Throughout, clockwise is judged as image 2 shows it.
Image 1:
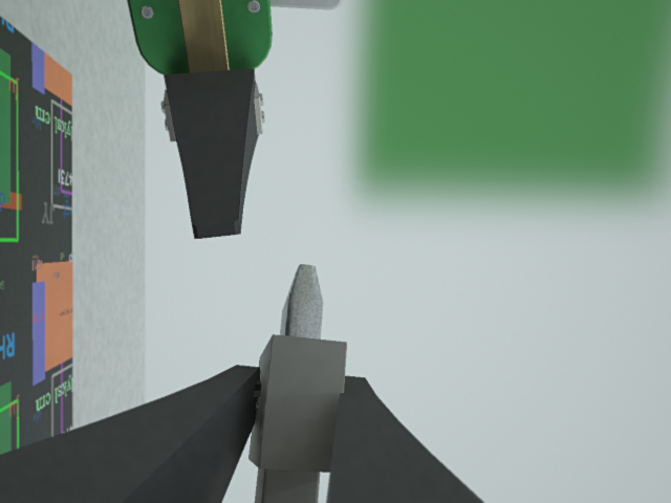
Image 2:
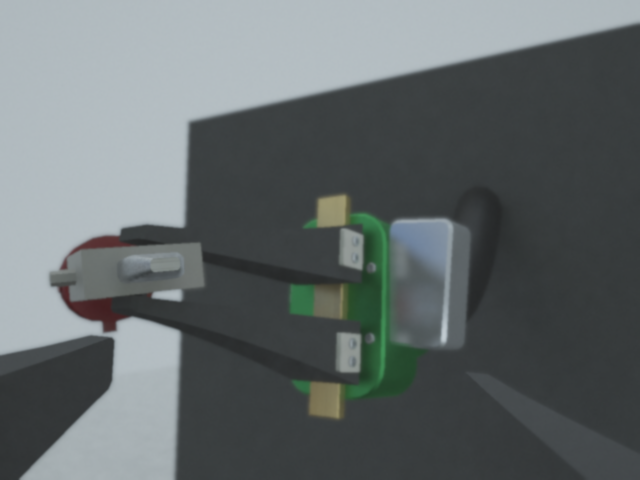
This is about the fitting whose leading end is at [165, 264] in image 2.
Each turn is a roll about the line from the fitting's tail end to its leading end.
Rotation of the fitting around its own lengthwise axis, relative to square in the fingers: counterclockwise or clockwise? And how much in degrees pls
11.4 deg counterclockwise
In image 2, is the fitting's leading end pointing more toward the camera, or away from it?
toward
